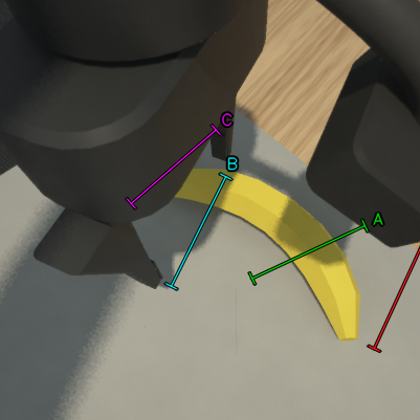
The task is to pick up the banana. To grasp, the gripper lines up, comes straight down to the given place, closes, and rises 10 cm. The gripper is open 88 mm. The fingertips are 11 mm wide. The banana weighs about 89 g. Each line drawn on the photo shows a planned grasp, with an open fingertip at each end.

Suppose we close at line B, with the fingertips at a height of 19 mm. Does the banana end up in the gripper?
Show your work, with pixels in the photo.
Open fingertips: (171, 286) and (225, 176)
Way in: a finger hits the banana at (232, 172).
Answer: No
